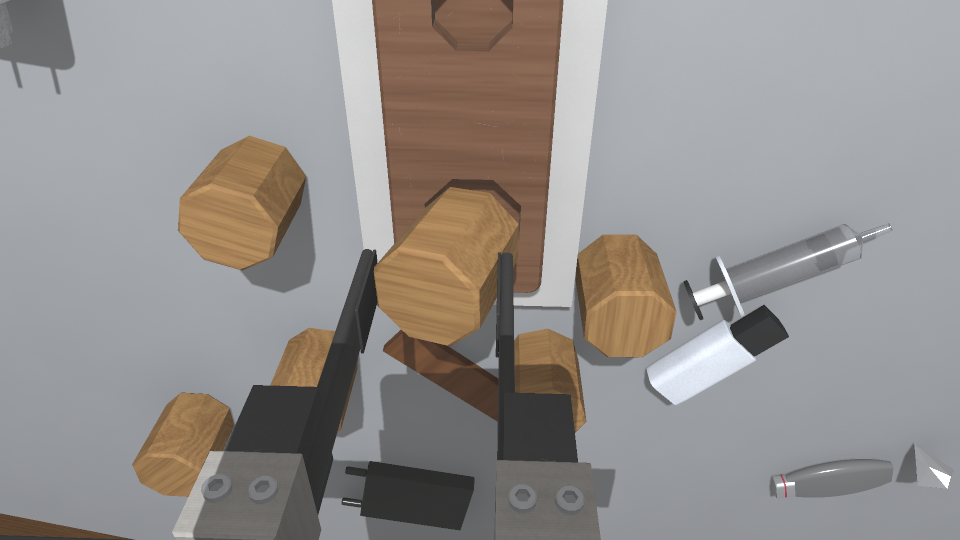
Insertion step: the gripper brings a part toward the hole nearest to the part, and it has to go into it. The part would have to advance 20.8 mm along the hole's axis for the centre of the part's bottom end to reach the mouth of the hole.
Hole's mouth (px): (472,221)
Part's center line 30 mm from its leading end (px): (436,284)
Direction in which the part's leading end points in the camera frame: [0.34, -0.55, 0.77]
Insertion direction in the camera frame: [0.03, -0.59, 0.81]
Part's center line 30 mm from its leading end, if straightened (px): (467,288)
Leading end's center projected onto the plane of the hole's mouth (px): (475,199)
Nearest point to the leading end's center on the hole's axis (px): (469,254)
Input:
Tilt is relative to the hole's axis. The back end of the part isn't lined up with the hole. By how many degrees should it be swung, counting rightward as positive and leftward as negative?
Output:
+18°
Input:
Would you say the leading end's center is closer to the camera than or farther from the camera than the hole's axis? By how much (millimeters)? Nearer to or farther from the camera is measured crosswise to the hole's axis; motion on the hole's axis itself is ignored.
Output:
Closer, 9.1 mm
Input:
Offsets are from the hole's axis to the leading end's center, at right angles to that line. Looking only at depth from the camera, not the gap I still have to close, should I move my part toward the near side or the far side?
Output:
Toward the far side.
